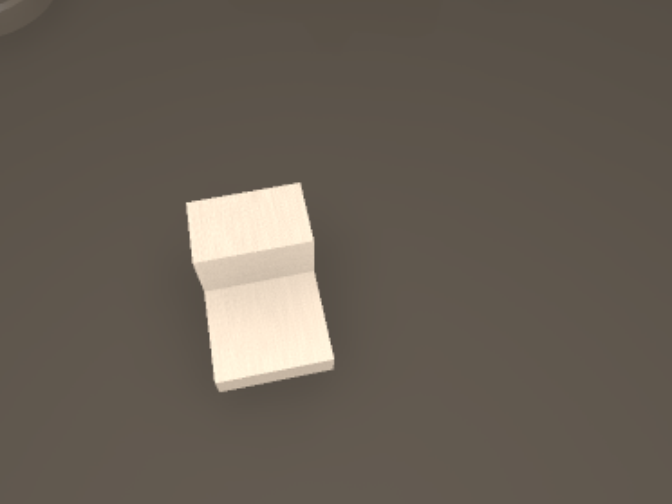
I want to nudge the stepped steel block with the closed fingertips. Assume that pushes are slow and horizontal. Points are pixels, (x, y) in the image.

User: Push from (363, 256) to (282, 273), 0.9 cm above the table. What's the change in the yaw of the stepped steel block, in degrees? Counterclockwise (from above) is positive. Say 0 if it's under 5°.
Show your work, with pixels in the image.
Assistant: In the image, it goes mostly left.
The center of mass is at (257, 271). Projected to the push's height, it's at (259, 279).
The push's line passes through the center of mass.
Pushing left, through the center of mass, slides it with almost no turn.
Answer: 0
